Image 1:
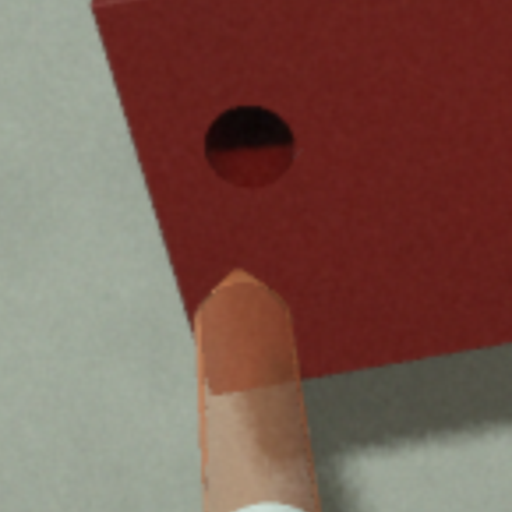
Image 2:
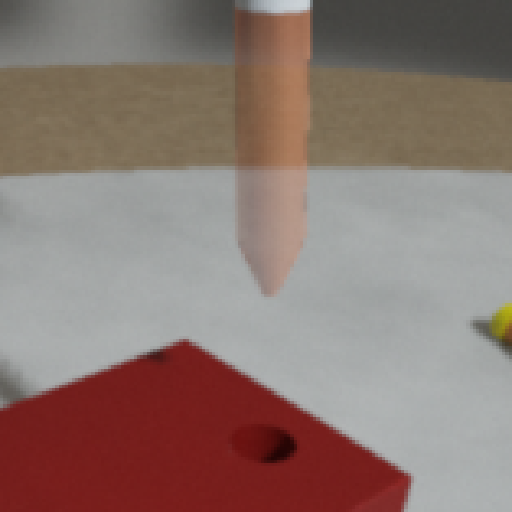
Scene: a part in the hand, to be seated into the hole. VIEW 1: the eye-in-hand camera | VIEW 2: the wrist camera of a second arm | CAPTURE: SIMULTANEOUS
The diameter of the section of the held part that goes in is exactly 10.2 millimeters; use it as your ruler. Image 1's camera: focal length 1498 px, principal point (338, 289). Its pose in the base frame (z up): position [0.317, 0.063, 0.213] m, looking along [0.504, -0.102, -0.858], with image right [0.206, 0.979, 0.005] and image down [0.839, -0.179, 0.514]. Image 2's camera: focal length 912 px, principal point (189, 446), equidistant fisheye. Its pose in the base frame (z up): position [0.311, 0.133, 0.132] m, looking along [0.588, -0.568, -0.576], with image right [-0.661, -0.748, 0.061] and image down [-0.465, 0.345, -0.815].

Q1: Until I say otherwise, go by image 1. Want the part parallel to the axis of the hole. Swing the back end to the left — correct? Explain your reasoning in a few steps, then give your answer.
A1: Leading end at (238, 279)
30 mm back along its center line: (255, 443)
If it were straight, that would be at (221, 444)
The difference has a component of 33.5 px to the right
At about 10.79 px/mm, that's 33.5 / 10.79 = 3.1 mm
Its back end leans asin(3.1 / 30) = 6° that way, so its leading end points to the left
Answer: yes
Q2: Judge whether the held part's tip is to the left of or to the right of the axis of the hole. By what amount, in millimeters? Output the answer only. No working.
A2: right, 0.3 mm
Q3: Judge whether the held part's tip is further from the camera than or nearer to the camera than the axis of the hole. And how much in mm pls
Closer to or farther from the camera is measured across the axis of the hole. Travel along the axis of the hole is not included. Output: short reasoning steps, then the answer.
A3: Image 1: leading end at (238, 279), hole at (249, 147)
Image 2: leading end at (269, 292), hole at (263, 443)
Let g be the gap along the axis, d the offset away from image 1's camera, and s the offset to the right in image 1
s ≈ 0.3 mm
In image 1 it looks 14.6 mm out along the axis: 0.43 g + 0.9 d = 14.6
In image 2 it looks 23.5 mm out along the axis: 0.82 g + 0.49 d - 0.29 s = 23.5
Solving: g = 26.7 mm, d = 3.5 mm
Answer: further, 3.5 mm
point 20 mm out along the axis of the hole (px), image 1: (241, 224)
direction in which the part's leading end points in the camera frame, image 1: [-0.11, -0.51, 0.85]
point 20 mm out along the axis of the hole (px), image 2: (276, 339)
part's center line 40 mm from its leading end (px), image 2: (272, 41)
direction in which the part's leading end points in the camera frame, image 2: [0.03, 0.79, 0.62]
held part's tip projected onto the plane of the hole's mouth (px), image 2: (252, 432)
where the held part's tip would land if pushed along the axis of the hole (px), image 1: (249, 171)
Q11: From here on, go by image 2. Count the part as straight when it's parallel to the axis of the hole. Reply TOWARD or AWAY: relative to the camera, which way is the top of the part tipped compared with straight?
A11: TOWARD
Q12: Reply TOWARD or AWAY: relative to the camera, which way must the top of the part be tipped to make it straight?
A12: AWAY
